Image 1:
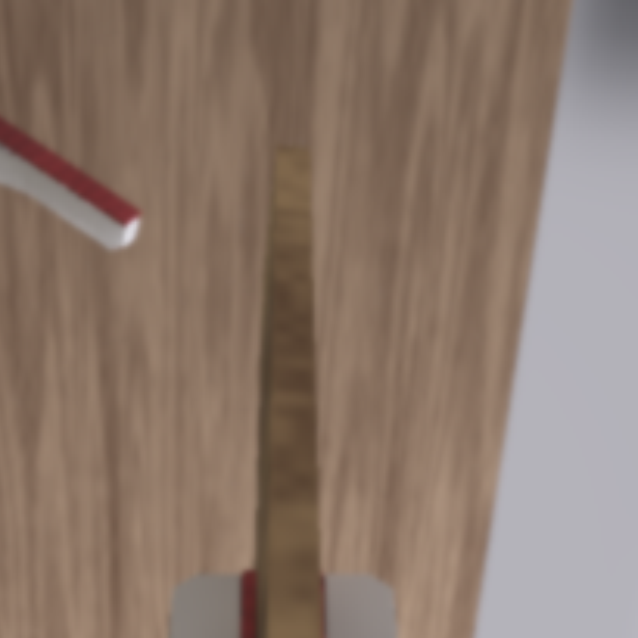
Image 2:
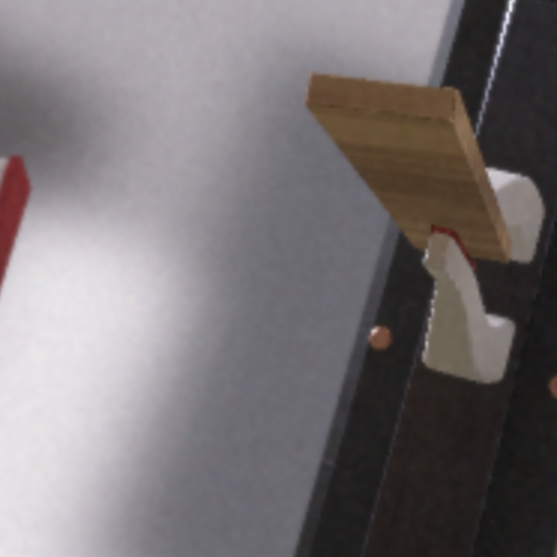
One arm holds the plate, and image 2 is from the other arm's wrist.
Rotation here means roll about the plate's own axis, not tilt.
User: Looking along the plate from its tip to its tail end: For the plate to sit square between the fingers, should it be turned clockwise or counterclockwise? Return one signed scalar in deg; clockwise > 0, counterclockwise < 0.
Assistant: +6

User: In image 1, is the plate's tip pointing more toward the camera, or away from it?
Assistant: away

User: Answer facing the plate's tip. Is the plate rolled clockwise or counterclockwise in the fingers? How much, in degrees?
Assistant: counterclockwise, 6°

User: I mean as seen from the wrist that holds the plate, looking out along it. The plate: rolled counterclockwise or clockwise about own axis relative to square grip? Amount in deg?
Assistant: clockwise, 6°

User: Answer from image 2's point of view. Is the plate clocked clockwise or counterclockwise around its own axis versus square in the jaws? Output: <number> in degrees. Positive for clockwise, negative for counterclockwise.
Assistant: -6
